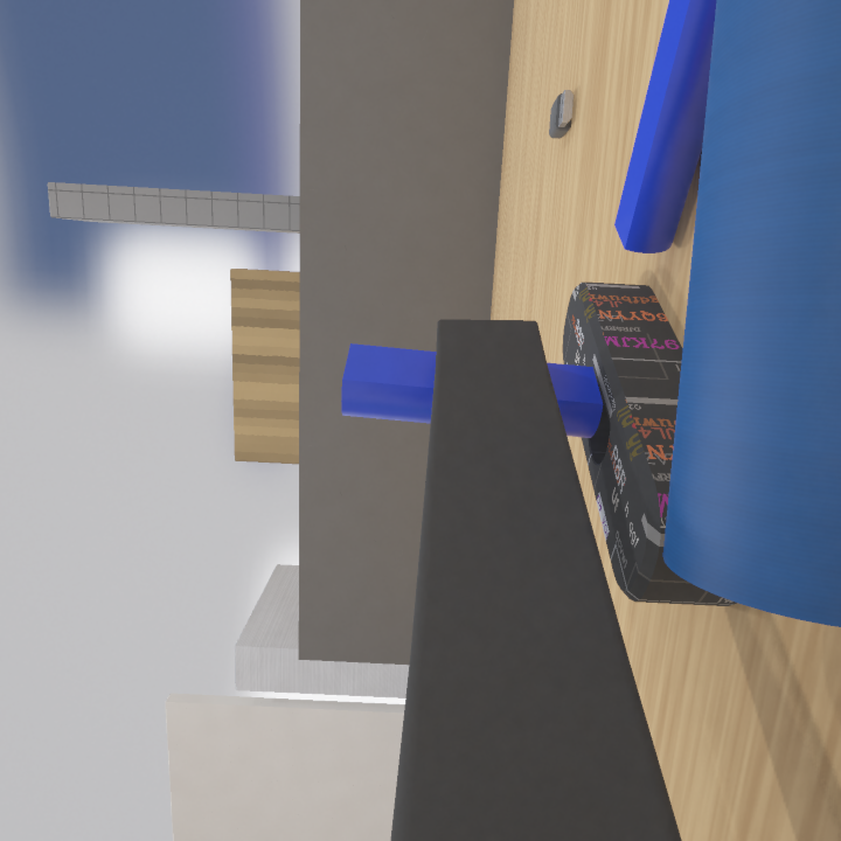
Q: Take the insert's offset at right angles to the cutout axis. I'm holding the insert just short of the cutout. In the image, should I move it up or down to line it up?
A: down

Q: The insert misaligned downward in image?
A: No

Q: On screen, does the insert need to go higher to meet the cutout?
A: No

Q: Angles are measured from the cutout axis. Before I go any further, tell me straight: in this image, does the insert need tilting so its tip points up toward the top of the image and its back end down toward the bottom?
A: Yes

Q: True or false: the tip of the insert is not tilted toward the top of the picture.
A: True

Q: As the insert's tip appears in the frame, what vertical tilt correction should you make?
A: Tip tilted up

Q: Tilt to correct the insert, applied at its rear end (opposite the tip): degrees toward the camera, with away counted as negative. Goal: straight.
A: -1.8°

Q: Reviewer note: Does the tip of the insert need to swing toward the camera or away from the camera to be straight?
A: The tip needs to swing 1.8° toward the camera.
